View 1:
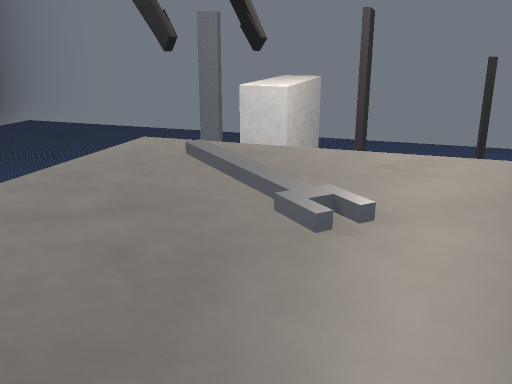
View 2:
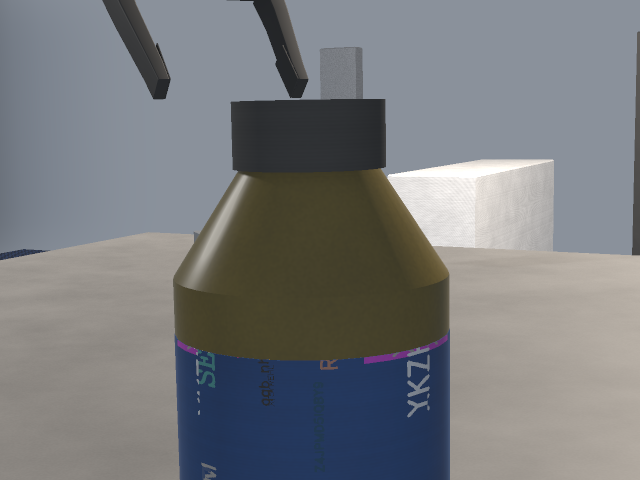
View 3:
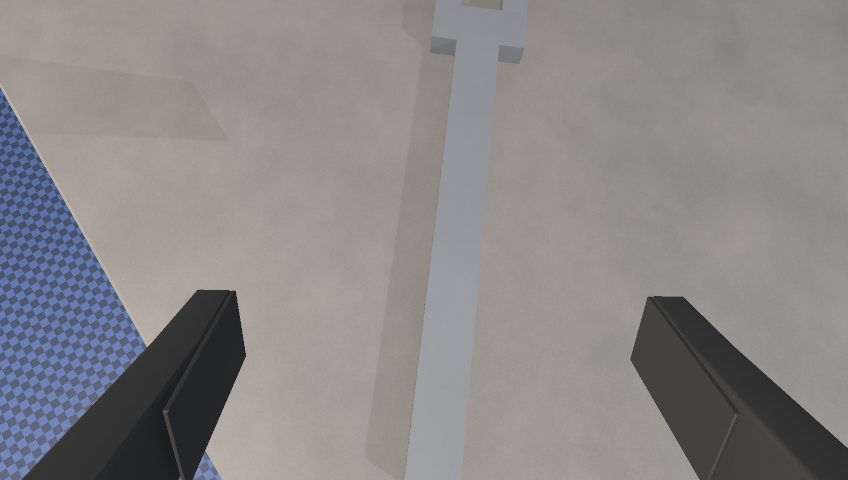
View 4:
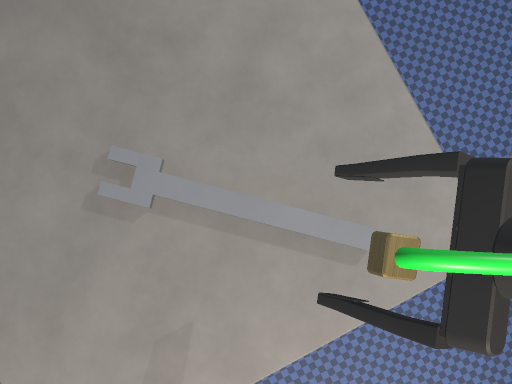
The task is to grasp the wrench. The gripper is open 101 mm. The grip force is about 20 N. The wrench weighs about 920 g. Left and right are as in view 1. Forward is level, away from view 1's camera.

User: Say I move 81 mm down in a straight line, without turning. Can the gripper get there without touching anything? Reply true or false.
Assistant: true
